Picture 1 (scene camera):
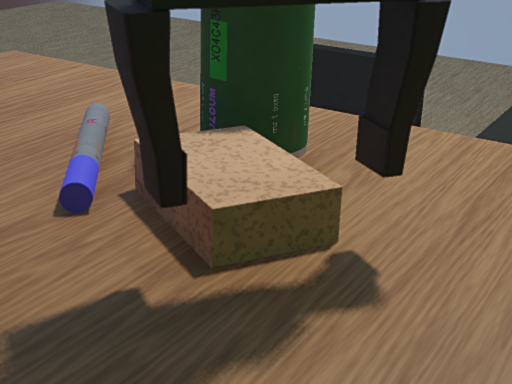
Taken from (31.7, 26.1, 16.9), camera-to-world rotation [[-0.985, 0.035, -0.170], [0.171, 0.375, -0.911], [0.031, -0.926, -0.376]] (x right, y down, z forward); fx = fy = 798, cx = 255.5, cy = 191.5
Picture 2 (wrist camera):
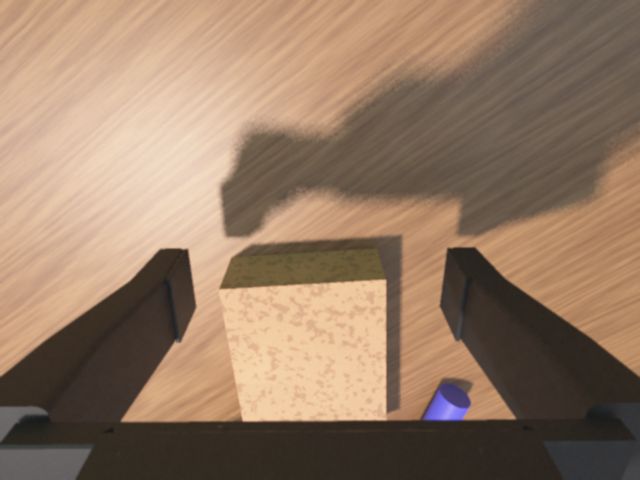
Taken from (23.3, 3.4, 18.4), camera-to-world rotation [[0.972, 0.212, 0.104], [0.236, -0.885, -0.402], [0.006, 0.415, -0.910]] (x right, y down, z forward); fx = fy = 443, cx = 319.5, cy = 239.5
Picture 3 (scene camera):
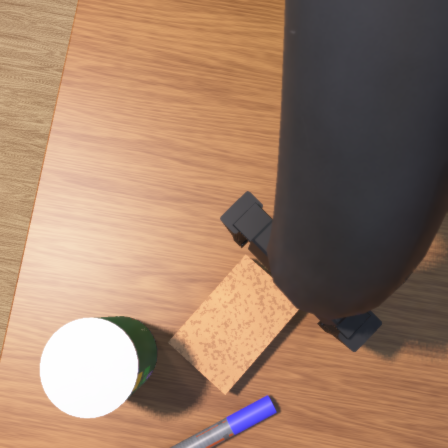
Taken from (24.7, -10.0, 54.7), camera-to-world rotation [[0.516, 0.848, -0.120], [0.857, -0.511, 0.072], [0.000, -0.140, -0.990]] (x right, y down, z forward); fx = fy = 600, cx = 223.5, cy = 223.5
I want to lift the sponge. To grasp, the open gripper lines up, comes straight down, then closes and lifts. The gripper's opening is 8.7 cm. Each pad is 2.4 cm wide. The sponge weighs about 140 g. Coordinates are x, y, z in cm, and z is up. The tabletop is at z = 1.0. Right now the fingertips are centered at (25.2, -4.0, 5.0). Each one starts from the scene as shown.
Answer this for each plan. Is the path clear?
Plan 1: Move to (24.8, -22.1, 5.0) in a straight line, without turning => No
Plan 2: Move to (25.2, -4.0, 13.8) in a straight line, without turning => Yes
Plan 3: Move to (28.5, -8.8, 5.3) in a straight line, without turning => Yes
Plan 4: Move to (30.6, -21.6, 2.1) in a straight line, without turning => No
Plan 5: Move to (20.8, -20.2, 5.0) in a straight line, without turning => No
